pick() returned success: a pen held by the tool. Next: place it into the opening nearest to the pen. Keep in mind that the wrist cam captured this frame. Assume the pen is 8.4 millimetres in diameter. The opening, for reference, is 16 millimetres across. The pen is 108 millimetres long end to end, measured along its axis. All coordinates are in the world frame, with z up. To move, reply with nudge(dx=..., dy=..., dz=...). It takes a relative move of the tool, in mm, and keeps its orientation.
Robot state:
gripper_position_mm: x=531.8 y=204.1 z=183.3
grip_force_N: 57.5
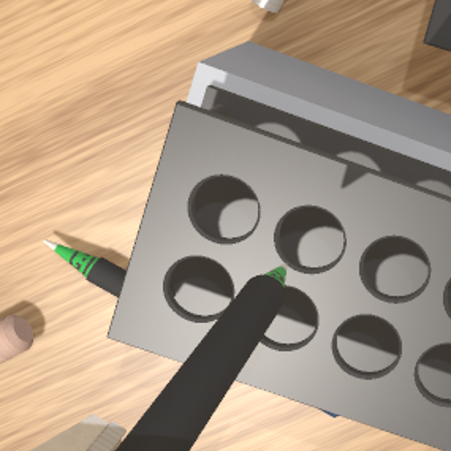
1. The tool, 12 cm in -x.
nudge(dx=-120.0, dy=0.0, dz=0.0)
